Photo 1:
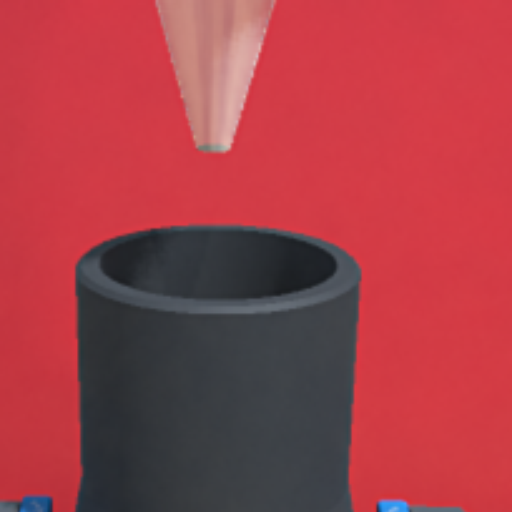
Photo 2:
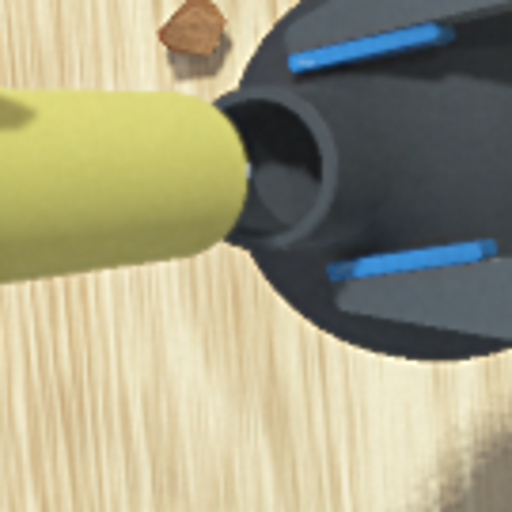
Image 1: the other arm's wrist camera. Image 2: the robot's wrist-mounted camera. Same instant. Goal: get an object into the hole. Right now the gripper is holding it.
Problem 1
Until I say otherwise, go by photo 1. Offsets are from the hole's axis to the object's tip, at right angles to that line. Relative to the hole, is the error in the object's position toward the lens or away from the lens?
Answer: Toward the lens
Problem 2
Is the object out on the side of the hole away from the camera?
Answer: No
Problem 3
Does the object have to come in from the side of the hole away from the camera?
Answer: No
